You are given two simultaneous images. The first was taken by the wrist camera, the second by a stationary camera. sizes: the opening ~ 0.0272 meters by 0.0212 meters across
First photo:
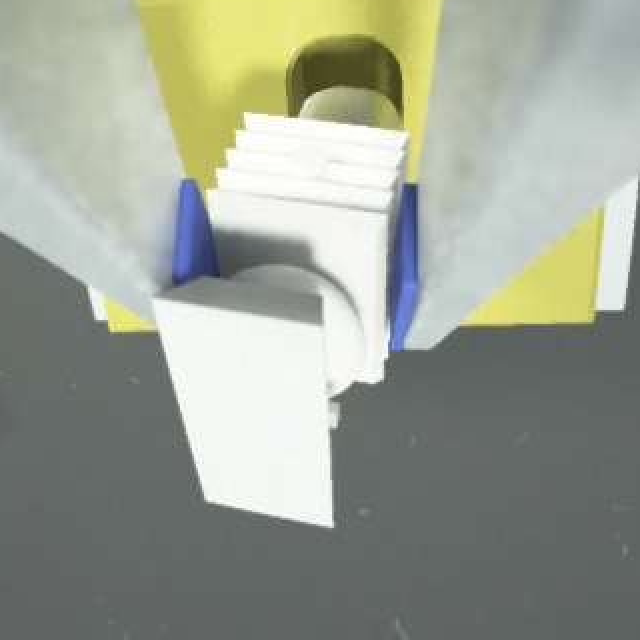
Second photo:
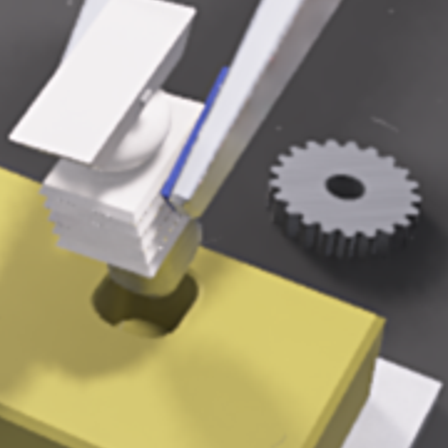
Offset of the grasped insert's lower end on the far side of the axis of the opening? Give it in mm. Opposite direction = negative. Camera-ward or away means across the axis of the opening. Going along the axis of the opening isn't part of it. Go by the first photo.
0.2
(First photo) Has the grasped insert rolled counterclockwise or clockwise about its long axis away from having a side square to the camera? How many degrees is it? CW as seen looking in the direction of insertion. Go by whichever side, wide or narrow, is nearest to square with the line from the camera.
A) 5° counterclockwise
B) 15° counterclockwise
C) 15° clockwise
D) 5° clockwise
B
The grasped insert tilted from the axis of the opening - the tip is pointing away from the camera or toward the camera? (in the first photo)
toward
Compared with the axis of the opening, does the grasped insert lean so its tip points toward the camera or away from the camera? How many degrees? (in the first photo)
16° toward
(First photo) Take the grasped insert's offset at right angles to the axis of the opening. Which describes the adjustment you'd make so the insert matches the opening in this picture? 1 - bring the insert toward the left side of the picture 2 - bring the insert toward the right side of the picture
1
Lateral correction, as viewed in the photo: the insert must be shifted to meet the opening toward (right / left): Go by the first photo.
Left
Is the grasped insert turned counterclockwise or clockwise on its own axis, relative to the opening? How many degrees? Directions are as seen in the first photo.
5° clockwise
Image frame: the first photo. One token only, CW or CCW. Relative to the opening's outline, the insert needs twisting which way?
CCW
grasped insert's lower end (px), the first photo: (356, 131)
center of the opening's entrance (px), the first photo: (348, 107)
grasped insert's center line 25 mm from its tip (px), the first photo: (323, 225)
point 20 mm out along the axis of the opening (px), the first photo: (343, 149)
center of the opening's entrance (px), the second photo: (147, 294)
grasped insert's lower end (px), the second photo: (158, 263)
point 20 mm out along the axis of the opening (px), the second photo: (155, 230)
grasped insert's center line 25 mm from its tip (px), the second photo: (138, 193)
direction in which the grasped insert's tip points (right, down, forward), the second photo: [0.25, 0.77, 0.59]
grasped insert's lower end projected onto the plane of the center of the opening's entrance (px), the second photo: (154, 298)
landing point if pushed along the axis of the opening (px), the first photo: (358, 109)
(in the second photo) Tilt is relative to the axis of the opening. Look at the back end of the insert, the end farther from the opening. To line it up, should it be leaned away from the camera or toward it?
Away
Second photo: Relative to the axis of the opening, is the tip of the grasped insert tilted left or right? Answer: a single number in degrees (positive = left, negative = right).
-15
